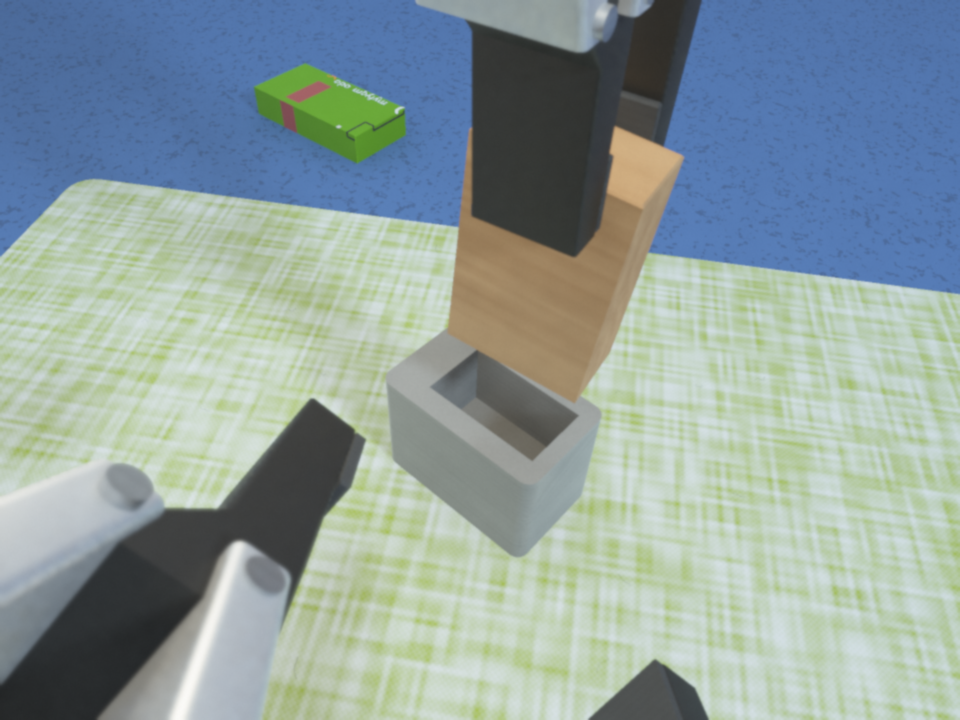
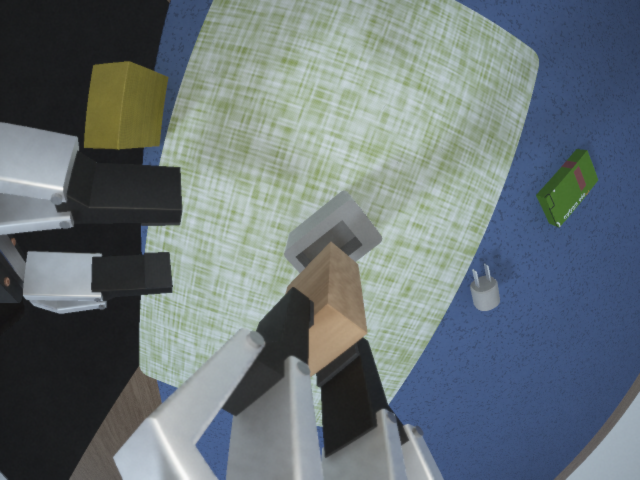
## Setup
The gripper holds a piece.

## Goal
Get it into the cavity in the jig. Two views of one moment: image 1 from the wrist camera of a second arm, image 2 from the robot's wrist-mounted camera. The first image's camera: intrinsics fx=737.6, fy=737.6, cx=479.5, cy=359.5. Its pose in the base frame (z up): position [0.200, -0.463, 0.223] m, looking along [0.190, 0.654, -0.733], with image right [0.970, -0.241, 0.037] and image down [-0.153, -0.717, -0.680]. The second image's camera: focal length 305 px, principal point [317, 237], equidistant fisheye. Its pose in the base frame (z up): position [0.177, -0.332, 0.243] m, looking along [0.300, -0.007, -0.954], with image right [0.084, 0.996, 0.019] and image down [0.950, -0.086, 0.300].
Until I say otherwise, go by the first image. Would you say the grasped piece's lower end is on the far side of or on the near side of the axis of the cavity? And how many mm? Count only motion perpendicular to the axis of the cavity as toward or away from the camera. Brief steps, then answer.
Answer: The first image: leading end at [528, 344], cavity at [503, 401]
The second image: leading end at [322, 275], cavity at [329, 251]
Let g be the gap along the axis, d the offset away from the first image's camera, and s the offset to the right in the first image
s ≈ 5.4 mm
In the first image it looks 16.0 mm out along the axis: 0.64 g + 0.77 d - 0.01 s = 16.0
In the second image it looks -6.3 mm across the axis (right is positive): 0.91 d - 0.42 s = -6.3
Solving: g = 30.4 mm, d = -4.4 mm
Answer: 4.4 mm to the near side

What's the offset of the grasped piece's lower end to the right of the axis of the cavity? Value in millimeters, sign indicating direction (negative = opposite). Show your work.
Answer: Leading end at [528, 344], cavity at [503, 401]
Gap along the axis ≈ 30.3 mm
Pushed straight in, it lands at [520, 414]
Its miss has a component of 18.0 px right
Scale that way ≈ 3.31 px/mm
Offset = 18.0 / 3.31 = 5.4 mm
Answer: 5.4

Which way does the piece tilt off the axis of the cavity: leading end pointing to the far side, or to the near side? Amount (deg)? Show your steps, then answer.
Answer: If it were straight, the piece would be seen about 44° from end-on
It's seen about 41° from end-on
Its back end leans 44 - 41 = 3° to the near side, so its leading end points to the far side
Answer: 3° to the far side

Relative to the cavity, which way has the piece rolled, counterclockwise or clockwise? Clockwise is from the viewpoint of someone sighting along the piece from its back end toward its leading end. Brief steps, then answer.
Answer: Across its leading end, its midline runs from [469, 312] to [590, 377]
Matched to the cavity, that would run from [476, 306] to [584, 384]
So it's rolled about 10° counterclockwise
Answer: counterclockwise
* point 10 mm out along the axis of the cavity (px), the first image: [505, 379]
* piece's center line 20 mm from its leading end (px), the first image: [541, 292]
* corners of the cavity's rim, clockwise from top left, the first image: [429, 387], [478, 348], [579, 415], [532, 461]
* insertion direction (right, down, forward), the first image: [-0.04, 0.68, 0.73]
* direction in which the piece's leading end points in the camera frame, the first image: [-0.10, 0.63, 0.77]
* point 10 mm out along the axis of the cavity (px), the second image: [329, 256]
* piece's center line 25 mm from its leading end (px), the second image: [319, 297]
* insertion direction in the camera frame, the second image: [-0.02, -0.30, 0.95]
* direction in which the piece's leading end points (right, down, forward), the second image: [0.06, -0.35, 0.93]
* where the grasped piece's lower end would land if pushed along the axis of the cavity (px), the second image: [320, 256]

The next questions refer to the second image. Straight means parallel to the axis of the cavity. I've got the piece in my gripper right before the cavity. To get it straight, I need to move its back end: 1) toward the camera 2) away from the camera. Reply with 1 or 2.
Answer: 1

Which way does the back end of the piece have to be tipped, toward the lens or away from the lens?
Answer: Toward the lens
